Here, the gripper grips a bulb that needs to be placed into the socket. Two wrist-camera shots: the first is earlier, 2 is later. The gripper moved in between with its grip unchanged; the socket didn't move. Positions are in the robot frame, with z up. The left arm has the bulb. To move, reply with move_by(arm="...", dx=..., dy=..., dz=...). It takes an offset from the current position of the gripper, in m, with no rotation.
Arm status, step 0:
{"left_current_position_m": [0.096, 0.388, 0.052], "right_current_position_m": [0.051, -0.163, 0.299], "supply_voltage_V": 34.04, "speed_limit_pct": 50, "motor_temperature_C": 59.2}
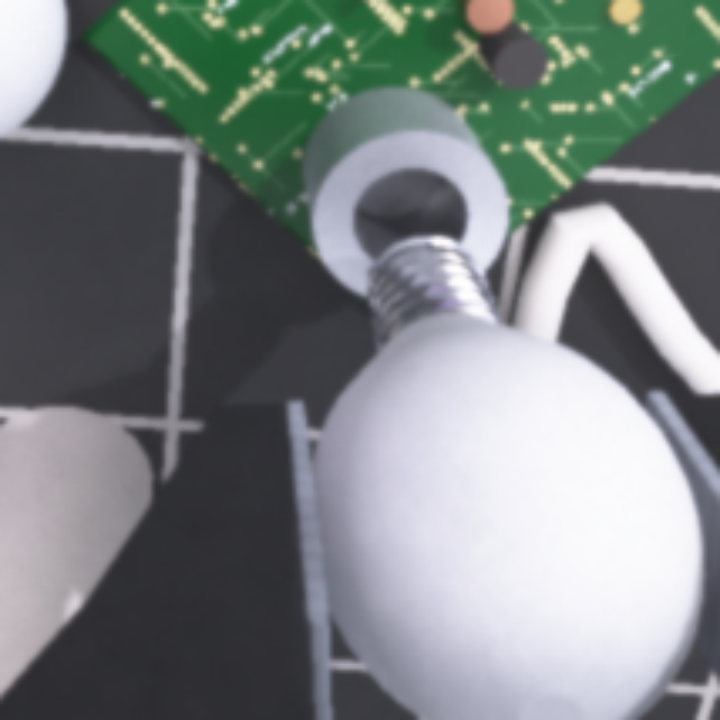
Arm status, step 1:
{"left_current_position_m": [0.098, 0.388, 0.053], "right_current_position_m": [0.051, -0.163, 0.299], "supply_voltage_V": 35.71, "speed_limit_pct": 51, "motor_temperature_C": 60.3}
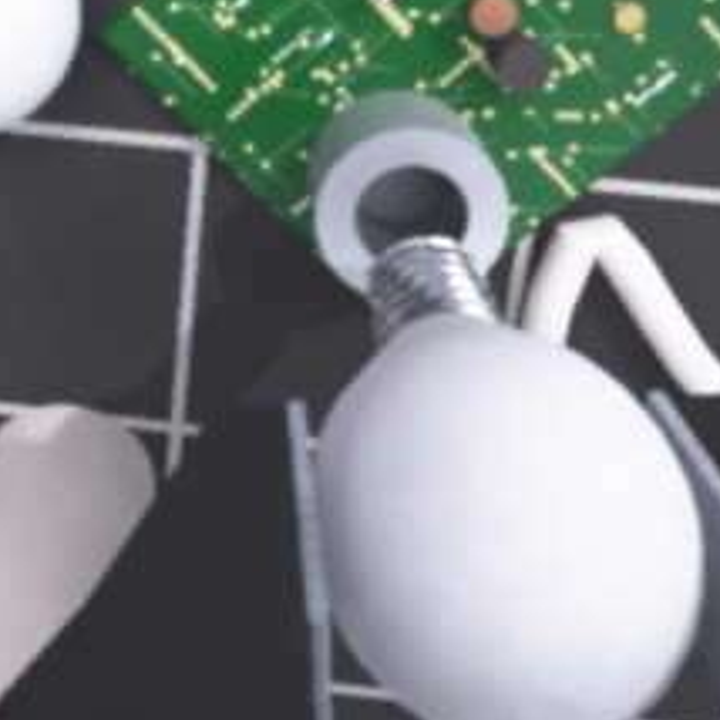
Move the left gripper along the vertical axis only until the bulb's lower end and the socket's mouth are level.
move_by(arm="left", dx=0.000, dy=0.000, dz=-0.010)

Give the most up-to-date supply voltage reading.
35.71 V

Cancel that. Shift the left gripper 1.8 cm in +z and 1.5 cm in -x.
move_by(arm="left", dx=-0.015, dy=0.000, dz=0.018)

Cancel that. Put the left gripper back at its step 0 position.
move_by(arm="left", dx=-0.002, dy=0.000, dz=-0.001)
